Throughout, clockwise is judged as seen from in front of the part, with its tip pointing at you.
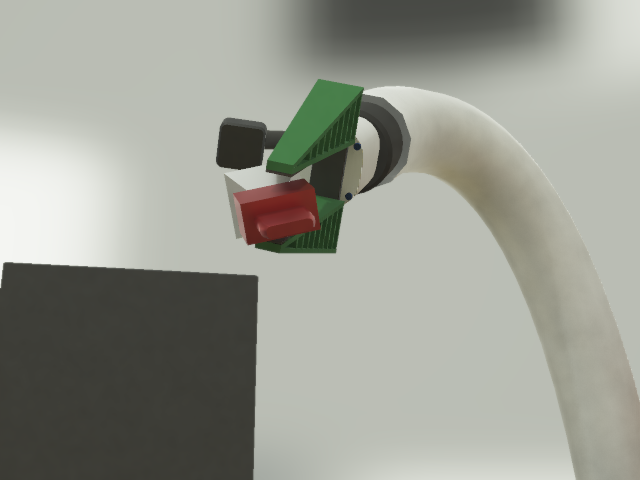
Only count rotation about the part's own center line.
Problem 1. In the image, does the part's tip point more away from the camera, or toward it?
toward
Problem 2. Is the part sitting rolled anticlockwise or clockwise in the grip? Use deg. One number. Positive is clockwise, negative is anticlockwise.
-17.3
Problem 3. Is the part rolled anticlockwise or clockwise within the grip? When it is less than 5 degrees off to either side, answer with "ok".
anticlockwise
